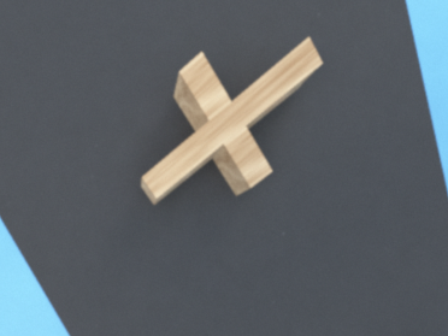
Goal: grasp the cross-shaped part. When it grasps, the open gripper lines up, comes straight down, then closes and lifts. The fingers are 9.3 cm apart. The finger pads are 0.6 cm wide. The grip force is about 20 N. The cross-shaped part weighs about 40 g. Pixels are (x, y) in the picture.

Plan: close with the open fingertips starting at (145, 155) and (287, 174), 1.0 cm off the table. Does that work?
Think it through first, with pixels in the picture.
Way in: clear.
The fingers overlap it by 1.5 cm from their tips.
Width at the pads: 6.3 cm
Once gripped, the pads press on it about 25° from head-on.
Weight: about 40 g
Center of mass: (221, 132), 1.8 cm horizontally from the middle of where it's gripped
The pads can hold that.
Answer: Yes.
